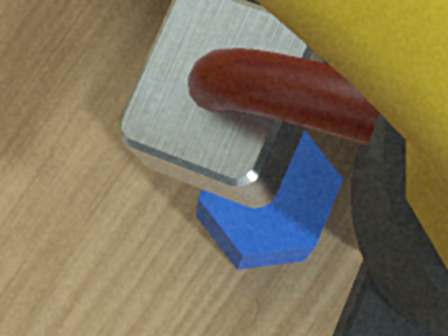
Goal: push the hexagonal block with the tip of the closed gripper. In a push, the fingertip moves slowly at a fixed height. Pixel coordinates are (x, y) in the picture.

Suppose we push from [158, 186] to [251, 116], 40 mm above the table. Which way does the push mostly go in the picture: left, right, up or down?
right

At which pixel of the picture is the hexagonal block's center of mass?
[266, 198]

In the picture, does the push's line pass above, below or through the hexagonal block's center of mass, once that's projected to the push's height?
Above it

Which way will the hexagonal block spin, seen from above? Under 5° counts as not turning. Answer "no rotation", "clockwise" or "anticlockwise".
clockwise
